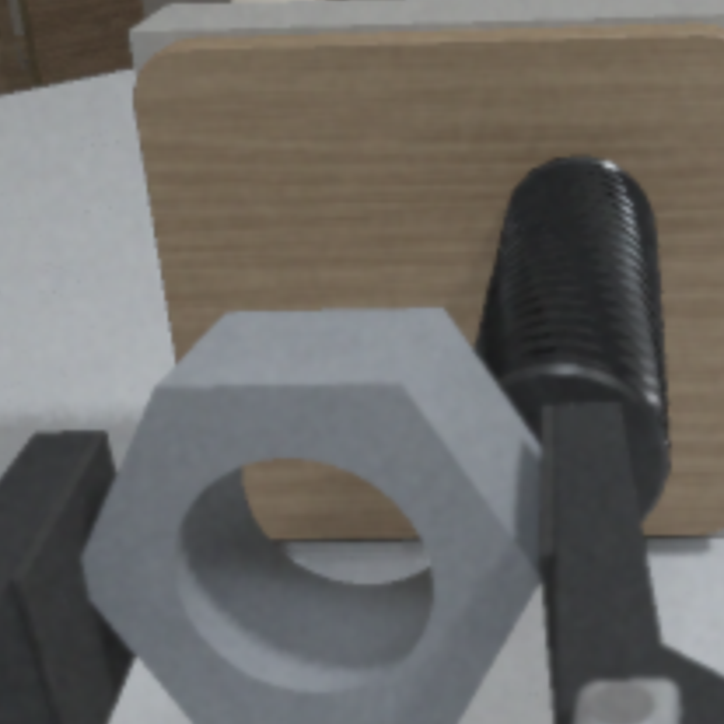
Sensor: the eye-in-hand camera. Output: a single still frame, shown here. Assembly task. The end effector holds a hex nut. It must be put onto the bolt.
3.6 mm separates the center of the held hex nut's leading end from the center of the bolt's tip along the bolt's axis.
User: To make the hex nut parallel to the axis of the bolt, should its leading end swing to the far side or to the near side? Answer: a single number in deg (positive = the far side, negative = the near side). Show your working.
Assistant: Leading end at (355, 482)
20 mm back along its center line: (303, 576)
If it were straight, that would be at (318, 590)
The difference has a component of 10.4 px to the near side
At about 8.96 px/mm, that's 10.4 / 8.96 = 1.2 mm
Its rear end leans asin(1.2 / 20) = 3° that way, so its leading end points to the far side
So: -3

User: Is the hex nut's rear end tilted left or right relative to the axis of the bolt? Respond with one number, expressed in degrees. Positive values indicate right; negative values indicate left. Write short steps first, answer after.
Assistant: Leading end at (355, 482)
20 mm back along its center line: (303, 576)
If it were straight, that would be at (318, 590)
The difference has a component of 17.0 px left
At about 10.89 px/mm, that's 17.0 / 10.89 = 1.6 mm
Its rear end leans asin(1.6 / 20) = 5° that way, so its leading end points right
So: -5

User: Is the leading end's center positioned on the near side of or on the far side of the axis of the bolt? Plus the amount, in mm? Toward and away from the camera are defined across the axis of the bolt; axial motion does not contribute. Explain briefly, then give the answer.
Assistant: Leading end at (355, 482), bolt at (561, 465)
Gap along the axis ≈ 3.6 mm
Pushed straight on, it lands at (360, 465)
Its miss has a component of 40.0 px to the far side
Scale that way ≈ 8.12 px/mm
Offset = 40.0 / 8.12 = 4.9 mm
So: 4.9 mm to the far side

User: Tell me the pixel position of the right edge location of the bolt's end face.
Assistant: (660, 485)

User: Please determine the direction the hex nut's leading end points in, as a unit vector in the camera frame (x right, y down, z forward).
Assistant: [0.11, -0.35, 0.93]

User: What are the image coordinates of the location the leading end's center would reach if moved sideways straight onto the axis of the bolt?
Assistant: (559, 482)
